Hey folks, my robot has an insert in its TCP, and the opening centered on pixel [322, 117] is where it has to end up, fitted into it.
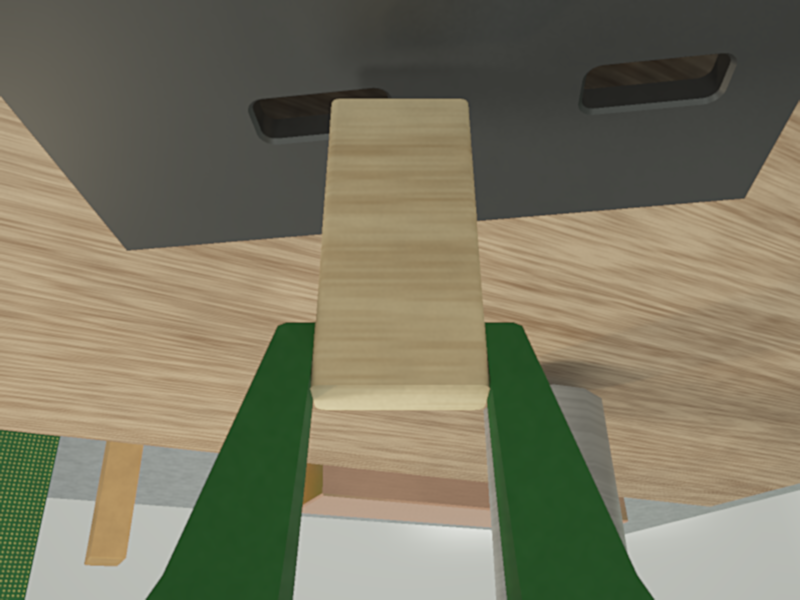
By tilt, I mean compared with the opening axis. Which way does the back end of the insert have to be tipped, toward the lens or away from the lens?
Away from the lens
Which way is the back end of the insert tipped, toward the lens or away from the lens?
Toward the lens
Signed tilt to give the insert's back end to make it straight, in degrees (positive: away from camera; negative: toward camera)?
+2°
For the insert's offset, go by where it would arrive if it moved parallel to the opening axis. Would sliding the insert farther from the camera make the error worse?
No
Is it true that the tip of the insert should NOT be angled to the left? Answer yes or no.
no
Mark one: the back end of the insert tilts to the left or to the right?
left
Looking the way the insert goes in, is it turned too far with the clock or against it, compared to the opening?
With it
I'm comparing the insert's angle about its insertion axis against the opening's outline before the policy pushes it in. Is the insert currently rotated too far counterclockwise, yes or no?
No.
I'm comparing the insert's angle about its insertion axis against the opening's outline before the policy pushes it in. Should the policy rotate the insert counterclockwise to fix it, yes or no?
Yes.
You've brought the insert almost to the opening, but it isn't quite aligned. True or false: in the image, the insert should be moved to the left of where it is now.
True
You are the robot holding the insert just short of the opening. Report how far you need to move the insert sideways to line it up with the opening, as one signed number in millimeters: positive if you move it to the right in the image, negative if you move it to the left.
-17 mm
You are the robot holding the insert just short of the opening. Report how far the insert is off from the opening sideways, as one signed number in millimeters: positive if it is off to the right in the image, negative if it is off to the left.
+17 mm
